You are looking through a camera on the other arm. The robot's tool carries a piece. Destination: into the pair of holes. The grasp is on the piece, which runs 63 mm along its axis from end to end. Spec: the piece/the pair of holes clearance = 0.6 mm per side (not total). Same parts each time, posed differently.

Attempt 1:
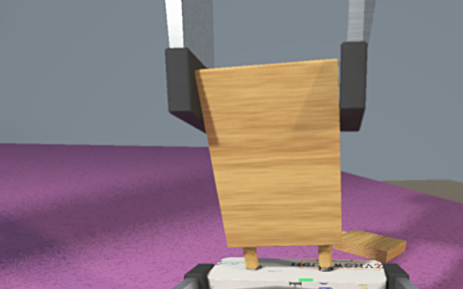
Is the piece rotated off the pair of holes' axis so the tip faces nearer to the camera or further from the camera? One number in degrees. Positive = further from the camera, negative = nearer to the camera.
+5
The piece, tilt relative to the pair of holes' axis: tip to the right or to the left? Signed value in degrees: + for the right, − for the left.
+3
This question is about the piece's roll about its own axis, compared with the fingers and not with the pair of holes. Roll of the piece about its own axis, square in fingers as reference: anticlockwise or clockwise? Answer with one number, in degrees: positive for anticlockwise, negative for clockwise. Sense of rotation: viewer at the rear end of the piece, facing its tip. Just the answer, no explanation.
0
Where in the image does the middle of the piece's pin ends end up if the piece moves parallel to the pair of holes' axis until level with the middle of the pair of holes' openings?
(288, 270)
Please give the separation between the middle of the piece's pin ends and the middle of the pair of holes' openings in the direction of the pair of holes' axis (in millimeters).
1.7

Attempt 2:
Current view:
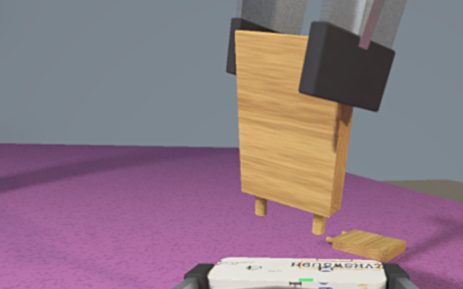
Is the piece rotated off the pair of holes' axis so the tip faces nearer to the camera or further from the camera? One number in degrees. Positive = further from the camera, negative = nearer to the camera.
+12
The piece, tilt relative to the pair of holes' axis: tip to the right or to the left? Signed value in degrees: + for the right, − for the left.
-4
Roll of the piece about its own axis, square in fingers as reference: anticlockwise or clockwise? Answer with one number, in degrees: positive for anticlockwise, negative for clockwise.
+25
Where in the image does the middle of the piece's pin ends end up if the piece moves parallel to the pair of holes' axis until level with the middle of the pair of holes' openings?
(289, 252)
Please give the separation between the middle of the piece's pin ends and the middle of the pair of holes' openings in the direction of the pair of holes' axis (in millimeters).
12.3

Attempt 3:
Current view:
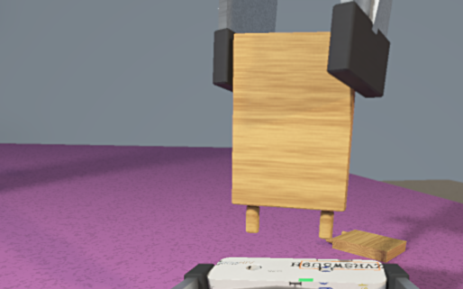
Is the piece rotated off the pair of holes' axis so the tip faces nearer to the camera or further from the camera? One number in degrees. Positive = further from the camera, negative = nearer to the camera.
-10
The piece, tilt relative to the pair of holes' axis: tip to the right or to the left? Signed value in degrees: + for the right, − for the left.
-5
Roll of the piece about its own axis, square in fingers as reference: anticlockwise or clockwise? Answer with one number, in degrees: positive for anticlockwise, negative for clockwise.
+22
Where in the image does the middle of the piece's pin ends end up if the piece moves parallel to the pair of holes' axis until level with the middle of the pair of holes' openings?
(289, 267)
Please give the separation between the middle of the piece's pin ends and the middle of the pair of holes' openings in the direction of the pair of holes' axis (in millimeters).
12.4

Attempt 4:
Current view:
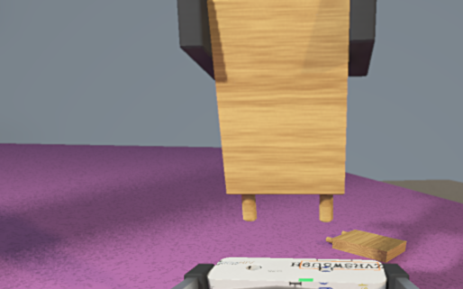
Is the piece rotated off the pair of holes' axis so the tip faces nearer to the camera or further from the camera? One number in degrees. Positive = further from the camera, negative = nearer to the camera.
0
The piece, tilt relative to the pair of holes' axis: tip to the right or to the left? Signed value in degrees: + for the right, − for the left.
0
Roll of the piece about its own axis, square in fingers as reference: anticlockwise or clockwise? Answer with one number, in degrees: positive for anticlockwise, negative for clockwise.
0
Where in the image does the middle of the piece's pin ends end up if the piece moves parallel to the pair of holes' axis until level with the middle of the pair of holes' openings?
(289, 267)
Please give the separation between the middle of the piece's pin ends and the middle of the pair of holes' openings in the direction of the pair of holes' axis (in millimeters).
18.0

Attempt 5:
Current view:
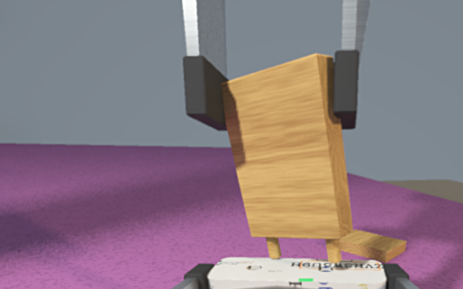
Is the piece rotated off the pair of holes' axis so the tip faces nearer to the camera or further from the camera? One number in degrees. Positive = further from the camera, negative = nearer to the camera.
-1
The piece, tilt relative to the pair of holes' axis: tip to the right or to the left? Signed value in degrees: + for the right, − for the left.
+8
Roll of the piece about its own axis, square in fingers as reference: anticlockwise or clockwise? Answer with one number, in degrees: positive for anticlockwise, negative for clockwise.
-26
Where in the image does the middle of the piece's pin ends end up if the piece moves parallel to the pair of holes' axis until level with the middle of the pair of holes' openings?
(304, 264)
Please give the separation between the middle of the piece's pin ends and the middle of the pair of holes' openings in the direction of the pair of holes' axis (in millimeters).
2.2

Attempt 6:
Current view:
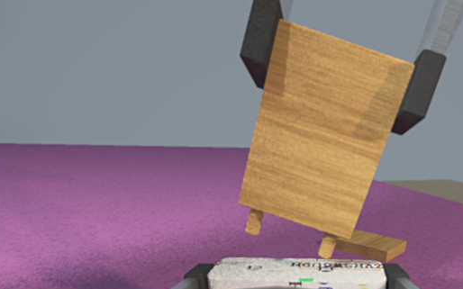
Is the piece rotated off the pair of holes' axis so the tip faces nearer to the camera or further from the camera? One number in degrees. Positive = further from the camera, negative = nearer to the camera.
+3
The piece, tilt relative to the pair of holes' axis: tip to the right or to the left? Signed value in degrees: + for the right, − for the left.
-18
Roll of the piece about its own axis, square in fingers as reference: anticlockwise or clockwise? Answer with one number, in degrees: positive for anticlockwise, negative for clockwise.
0
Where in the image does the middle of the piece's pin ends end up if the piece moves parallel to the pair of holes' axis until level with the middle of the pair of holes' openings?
(288, 270)
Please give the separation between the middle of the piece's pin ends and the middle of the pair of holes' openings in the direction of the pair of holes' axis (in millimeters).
9.7

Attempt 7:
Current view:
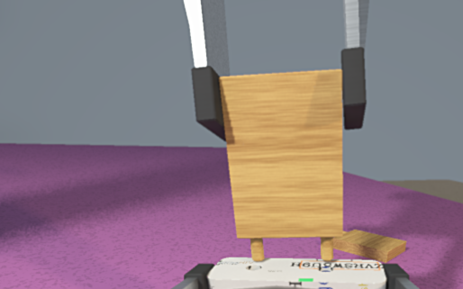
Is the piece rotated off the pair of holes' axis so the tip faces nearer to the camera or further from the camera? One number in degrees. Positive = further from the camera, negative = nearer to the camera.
-3
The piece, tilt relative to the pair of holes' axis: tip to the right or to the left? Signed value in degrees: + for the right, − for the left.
+1
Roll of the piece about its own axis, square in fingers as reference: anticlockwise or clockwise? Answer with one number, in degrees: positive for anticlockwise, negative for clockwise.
0
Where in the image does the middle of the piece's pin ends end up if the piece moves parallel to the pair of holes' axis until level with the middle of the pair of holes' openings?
(292, 261)
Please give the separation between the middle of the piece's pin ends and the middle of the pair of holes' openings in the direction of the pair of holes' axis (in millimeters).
0.9
